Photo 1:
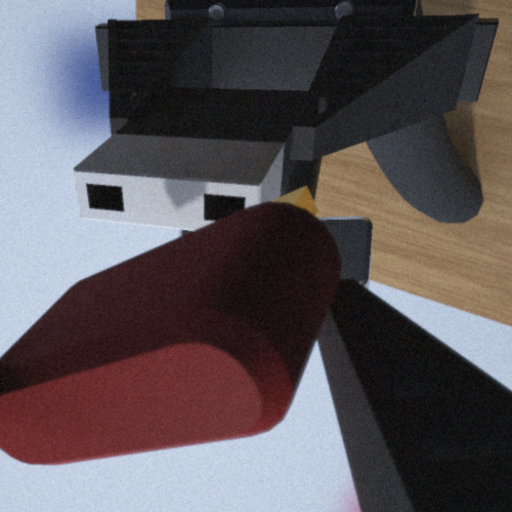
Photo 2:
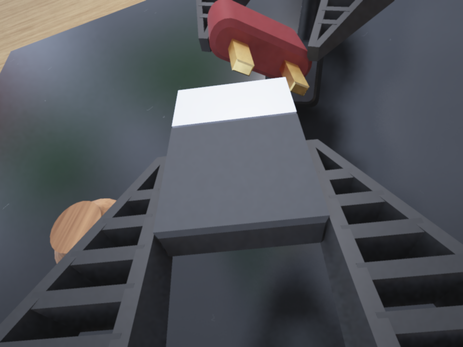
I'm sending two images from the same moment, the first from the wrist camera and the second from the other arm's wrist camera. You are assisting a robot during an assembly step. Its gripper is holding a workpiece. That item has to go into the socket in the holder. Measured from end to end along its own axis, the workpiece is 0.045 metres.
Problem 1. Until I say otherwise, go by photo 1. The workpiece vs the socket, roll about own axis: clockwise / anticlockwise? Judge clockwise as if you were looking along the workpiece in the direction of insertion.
Anticlockwise
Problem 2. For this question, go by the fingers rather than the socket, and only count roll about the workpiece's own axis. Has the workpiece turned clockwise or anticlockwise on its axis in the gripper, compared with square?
Anticlockwise
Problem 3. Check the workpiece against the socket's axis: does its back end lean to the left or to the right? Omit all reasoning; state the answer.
Left
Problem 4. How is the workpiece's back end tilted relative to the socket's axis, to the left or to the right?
Left
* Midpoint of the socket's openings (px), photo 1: (162, 203)
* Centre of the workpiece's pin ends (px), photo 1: (229, 231)
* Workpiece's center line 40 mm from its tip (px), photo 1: (116, 387)
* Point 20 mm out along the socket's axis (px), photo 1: (117, 258)
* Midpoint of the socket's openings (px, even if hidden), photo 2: (233, 96)
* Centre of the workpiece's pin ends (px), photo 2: (272, 79)
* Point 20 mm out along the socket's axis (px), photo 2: (231, 67)
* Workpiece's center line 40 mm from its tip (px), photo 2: (255, 34)
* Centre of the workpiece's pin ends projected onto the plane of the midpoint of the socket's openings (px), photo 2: (275, 90)
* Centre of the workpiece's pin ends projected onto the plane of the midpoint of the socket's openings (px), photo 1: (240, 212)
